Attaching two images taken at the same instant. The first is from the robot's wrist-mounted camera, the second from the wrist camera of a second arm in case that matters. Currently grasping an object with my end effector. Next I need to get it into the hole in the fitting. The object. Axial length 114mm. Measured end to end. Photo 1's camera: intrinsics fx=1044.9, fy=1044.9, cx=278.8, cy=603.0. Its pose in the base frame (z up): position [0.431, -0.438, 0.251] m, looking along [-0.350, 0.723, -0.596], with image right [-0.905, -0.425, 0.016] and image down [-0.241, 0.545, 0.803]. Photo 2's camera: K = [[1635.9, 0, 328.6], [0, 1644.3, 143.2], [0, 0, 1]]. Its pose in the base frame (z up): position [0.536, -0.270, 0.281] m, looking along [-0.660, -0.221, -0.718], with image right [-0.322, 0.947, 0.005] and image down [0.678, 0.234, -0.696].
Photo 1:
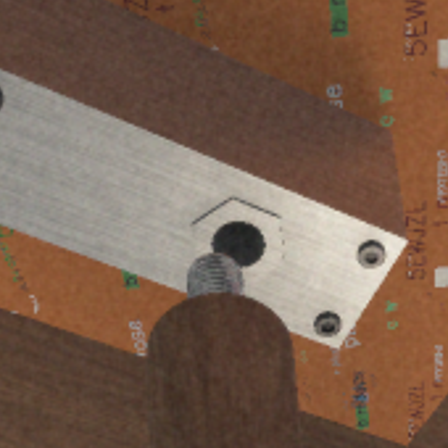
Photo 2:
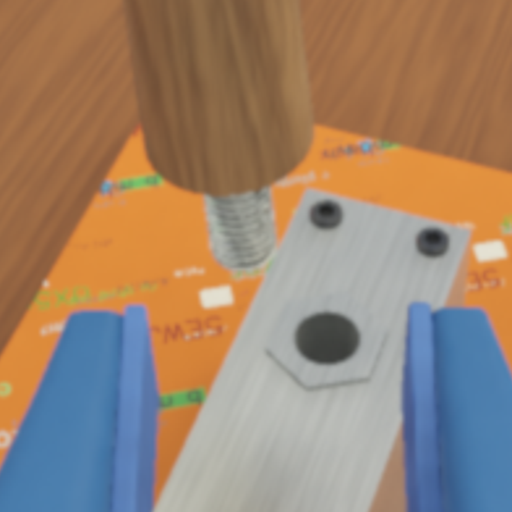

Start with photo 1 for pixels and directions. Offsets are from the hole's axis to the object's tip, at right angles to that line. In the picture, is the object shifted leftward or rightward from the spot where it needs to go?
It's shifted leftward.

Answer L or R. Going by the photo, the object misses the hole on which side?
L

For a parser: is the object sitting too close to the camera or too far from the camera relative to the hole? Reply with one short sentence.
It is too close to the camera.

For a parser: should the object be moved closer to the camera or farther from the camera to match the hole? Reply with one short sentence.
It should be moved farther from the camera.

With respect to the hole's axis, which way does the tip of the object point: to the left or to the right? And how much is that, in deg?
Left, 3°

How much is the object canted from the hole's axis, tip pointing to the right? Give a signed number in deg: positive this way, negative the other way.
-3

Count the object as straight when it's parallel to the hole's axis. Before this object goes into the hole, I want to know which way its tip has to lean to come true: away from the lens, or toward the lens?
Toward the lens
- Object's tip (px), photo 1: (214, 276)
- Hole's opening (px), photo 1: (238, 245)
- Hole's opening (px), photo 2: (327, 338)
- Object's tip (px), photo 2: (244, 249)
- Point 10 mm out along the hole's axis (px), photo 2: (327, 299)
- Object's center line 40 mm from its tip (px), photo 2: (216, 38)
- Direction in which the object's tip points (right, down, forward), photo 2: [0.06, 0.73, 0.68]
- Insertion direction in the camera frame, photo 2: [0.00, 0.70, 0.72]
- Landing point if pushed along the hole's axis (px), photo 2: (250, 362)
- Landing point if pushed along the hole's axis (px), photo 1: (217, 187)
